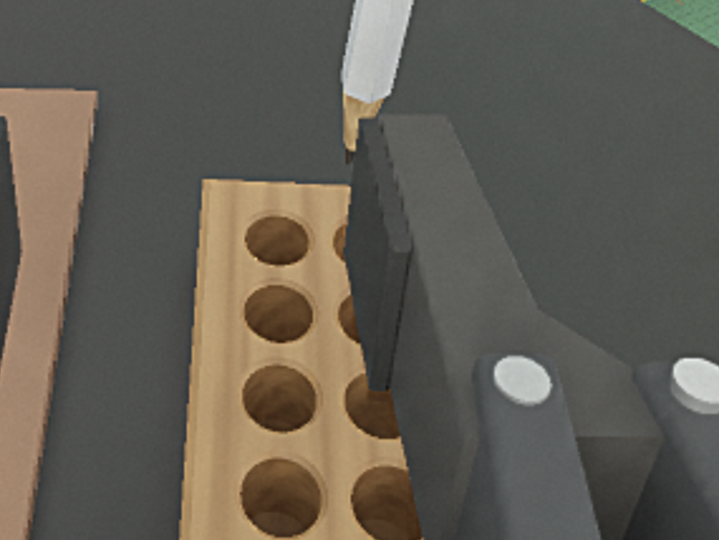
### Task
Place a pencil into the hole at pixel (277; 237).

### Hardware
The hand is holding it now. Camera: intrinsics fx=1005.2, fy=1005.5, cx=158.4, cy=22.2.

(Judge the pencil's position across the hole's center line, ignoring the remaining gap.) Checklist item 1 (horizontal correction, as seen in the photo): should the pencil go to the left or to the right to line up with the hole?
Left

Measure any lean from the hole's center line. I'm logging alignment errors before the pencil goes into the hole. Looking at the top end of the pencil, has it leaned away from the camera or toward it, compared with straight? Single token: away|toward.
toward

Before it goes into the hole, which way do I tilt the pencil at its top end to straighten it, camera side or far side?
Far side

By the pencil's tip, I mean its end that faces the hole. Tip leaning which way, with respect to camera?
Away from the camera.

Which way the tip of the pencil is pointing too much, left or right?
It points too much to the left.
